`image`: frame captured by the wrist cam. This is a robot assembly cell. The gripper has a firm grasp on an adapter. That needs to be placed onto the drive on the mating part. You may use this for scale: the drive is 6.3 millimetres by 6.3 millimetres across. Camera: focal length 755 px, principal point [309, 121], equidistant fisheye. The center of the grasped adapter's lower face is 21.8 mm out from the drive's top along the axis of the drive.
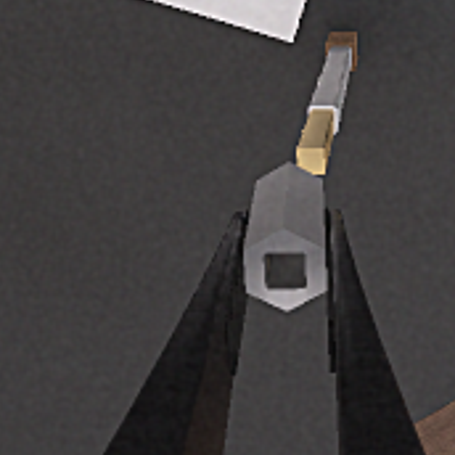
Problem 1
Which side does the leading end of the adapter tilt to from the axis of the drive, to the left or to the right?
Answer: left
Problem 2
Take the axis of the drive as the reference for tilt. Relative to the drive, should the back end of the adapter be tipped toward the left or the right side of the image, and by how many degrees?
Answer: Toward the left side, 5 degrees
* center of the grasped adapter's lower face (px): [290, 197]
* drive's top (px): [310, 161]
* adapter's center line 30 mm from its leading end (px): [285, 265]
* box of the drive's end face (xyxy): [296, 148, 325, 174]
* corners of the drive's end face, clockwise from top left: [296, 148], [324, 148], [325, 174], [297, 174]
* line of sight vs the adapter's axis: 22 degrees
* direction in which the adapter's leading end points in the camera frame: [0.00, -0.28, 0.96]
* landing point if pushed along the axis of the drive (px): [301, 161]
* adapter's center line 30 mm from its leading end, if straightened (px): [268, 265]
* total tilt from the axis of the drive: 5 degrees
